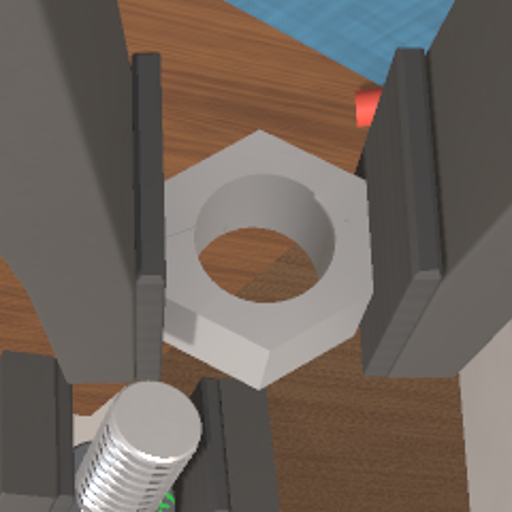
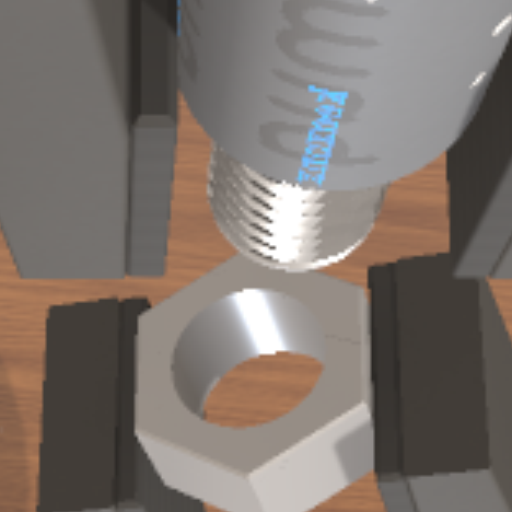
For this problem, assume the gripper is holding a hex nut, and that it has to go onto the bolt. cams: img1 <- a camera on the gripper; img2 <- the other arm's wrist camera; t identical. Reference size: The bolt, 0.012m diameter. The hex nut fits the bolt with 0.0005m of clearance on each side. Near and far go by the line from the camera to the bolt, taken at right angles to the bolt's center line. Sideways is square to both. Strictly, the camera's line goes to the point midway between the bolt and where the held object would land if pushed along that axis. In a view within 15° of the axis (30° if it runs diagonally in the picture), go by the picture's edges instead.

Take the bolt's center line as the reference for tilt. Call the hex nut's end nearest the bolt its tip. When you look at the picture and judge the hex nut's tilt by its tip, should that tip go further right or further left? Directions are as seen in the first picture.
The tip should go further left.
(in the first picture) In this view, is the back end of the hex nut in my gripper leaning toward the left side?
Yes
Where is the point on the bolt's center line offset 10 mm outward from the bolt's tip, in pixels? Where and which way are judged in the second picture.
(279, 247)
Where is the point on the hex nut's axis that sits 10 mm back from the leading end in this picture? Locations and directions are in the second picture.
(272, 415)
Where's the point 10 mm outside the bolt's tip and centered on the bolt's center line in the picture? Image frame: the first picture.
(183, 374)
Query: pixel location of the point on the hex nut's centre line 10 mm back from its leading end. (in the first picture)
(264, 238)
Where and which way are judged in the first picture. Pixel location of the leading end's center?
(254, 286)
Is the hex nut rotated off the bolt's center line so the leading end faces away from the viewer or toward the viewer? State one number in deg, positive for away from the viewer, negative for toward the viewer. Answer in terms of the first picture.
19
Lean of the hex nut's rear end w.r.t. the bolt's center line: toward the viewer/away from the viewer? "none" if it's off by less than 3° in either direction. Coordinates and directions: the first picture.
Toward
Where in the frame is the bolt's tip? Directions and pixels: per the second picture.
(293, 191)
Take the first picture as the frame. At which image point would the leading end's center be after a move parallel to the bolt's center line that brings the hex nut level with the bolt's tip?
(165, 433)
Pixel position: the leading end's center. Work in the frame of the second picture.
(247, 357)
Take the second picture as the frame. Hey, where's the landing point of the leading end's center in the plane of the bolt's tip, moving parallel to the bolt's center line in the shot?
(281, 217)
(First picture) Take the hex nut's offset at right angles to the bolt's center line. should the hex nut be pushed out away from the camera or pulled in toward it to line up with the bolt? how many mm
pushed out away from the camera, 1.2 mm
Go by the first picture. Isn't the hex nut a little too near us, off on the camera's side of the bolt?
Yes
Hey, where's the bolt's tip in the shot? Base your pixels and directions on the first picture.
(157, 419)
